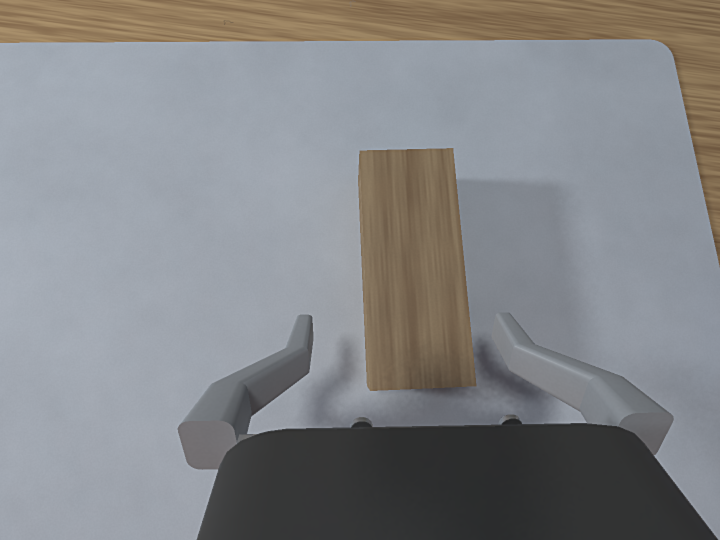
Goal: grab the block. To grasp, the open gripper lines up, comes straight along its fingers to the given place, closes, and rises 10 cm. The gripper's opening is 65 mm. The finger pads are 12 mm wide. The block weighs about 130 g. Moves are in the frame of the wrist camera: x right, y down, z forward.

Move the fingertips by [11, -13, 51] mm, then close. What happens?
It's held firmly, and lifts cleanly.

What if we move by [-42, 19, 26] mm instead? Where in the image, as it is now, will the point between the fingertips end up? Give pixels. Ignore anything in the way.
[297, 362]

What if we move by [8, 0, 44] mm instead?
[410, 314]

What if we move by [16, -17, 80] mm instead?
[417, 276]

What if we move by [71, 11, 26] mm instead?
[566, 344]

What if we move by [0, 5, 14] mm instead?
[398, 335]

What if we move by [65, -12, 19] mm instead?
[559, 291]

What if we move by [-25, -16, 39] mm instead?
[339, 278]
